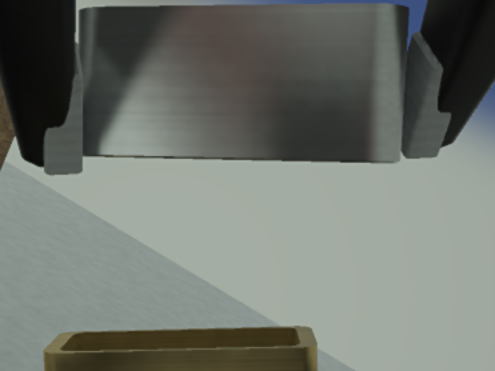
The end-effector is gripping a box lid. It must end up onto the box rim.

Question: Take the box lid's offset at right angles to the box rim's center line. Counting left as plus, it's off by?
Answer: -9.3 mm
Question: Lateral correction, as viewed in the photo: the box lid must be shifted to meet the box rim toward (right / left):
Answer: Left
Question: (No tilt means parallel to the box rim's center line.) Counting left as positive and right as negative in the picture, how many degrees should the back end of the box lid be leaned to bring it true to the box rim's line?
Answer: 4°
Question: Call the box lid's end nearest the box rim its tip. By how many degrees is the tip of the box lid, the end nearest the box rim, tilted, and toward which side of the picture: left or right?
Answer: 4° to the left
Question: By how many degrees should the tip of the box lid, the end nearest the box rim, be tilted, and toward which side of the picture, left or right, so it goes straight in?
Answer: 4° to the right
